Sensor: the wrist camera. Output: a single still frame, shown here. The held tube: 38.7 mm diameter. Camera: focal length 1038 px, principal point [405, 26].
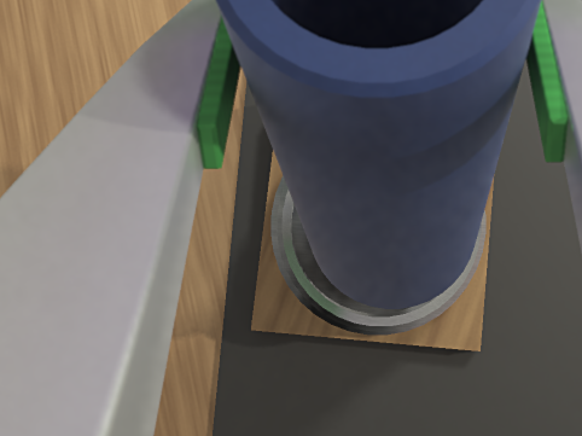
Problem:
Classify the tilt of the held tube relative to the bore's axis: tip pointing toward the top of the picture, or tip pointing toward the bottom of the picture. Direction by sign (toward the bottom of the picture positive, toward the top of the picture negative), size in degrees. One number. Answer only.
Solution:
13.0
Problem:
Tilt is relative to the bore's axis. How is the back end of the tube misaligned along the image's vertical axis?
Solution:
Tilted up
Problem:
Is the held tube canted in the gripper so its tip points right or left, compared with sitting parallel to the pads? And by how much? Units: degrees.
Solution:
0.0°
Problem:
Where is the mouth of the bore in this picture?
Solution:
[382, 223]
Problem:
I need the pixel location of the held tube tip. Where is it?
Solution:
[392, 222]
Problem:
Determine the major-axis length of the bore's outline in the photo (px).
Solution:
186
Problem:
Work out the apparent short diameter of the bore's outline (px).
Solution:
181
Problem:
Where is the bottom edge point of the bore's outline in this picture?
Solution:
[381, 317]
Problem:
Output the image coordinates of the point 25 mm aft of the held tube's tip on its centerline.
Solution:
[391, 193]
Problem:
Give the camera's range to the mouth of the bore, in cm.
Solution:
25.5 cm
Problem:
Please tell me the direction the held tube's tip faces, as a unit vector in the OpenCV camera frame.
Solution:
[0.00, 0.41, 0.91]
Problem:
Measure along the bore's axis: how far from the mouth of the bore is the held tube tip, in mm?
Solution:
Hard to tell from nearly end-on: probably 6 to 33 mm. A look from the side would settle it.
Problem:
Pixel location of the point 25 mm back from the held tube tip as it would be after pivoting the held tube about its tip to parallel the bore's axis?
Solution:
[401, 221]
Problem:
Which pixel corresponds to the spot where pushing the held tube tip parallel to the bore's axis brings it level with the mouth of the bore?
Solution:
[389, 223]
